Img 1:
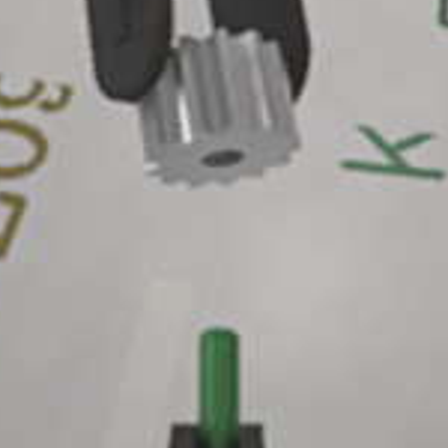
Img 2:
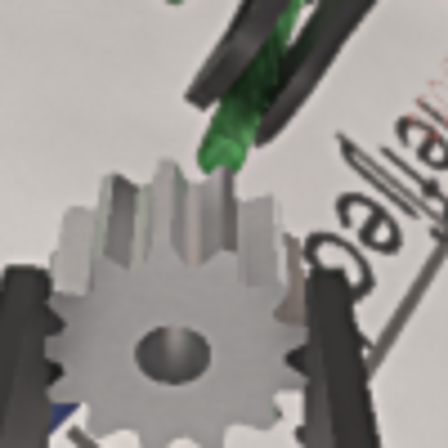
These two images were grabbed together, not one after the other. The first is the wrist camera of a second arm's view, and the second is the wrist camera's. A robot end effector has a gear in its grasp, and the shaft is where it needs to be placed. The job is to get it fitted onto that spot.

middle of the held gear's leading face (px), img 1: (222, 158)
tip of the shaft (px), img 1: (219, 331)
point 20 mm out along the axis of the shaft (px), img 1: (221, 191)
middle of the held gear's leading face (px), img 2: (176, 265)
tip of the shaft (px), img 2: (218, 161)
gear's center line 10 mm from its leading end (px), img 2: (174, 326)
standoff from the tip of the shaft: 24 mm
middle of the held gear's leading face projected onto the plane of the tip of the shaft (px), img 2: (226, 148)
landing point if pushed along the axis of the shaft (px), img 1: (221, 327)
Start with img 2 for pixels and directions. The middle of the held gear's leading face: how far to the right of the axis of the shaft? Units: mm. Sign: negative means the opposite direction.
0
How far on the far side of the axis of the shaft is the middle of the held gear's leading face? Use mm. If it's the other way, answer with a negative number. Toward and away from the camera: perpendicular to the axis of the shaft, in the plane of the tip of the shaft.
-2
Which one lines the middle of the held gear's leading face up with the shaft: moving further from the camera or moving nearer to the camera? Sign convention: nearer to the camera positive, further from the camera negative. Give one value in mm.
-2
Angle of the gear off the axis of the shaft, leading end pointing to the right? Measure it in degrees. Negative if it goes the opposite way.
-10
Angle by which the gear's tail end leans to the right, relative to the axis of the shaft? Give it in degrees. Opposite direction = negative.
+10
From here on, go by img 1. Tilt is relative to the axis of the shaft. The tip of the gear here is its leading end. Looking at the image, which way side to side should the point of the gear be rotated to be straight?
Left
